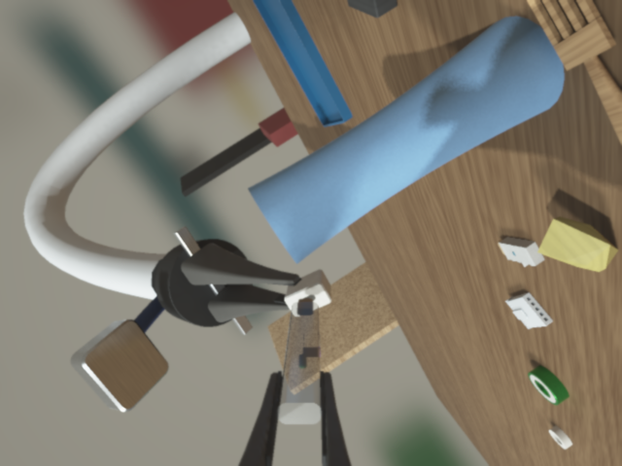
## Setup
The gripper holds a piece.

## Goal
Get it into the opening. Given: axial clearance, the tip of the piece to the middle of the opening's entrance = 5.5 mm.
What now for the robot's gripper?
Tilt the piece's back end 5° further from the camera, pivoting on its tip. Roll it 27° anticlockwise, as seen from its back end. Shift the piece 0.12 cm to the right and 0.20 cm further from the camera. Then push it straight in.
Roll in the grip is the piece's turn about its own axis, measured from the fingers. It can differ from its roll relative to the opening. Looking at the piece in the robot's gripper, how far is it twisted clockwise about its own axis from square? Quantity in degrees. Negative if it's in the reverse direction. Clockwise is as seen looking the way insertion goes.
0
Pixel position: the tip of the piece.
(305, 301)
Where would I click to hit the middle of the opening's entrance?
(308, 299)
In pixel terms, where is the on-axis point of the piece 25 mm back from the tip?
(304, 326)
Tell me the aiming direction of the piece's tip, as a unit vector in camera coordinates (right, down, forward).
[0.01, -0.26, 0.97]
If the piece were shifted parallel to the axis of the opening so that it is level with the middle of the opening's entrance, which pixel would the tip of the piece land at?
(306, 295)
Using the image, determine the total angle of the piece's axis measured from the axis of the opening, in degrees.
5
